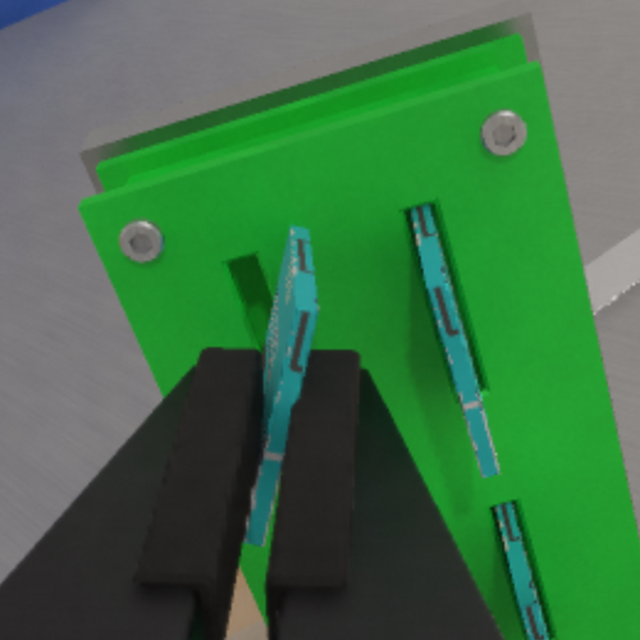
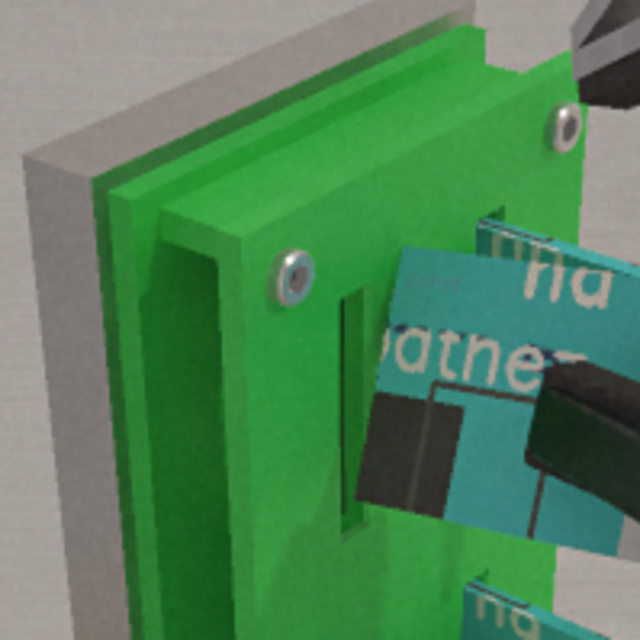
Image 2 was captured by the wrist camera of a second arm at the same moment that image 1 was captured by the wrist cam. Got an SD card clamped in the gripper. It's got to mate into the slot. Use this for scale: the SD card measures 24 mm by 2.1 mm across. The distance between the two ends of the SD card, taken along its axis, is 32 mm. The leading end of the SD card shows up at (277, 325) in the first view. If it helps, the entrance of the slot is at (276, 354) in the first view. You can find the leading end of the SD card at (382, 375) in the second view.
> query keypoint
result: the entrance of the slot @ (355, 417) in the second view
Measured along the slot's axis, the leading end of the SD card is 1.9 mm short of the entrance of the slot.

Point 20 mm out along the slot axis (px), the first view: (272, 442)
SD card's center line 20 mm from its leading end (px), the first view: (278, 386)
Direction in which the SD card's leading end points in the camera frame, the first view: [-0.08, -0.40, 0.91]
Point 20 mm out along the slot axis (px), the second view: (529, 485)
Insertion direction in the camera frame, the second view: [-0.76, -0.37, 0.53]
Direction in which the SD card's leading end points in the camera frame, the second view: [-0.79, -0.23, 0.56]
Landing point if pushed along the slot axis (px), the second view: (366, 368)
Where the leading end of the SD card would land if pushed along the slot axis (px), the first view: (278, 318)
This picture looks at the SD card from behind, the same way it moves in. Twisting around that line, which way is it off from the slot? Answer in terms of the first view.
Clockwise.
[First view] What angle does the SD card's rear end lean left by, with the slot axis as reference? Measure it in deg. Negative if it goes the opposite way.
-1
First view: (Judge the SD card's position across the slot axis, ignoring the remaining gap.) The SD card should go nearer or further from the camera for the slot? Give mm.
Further, 5 mm.
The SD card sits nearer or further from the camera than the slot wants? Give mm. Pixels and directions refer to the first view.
Nearer, 5 mm.
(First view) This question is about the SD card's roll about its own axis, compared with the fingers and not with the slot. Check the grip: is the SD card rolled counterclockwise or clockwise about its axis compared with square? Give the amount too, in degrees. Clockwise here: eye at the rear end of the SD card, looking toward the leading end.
13° clockwise
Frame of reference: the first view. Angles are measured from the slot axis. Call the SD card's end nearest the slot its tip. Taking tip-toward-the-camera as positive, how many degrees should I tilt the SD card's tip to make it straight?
9 degrees
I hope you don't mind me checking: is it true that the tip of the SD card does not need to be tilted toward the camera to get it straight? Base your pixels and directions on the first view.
No
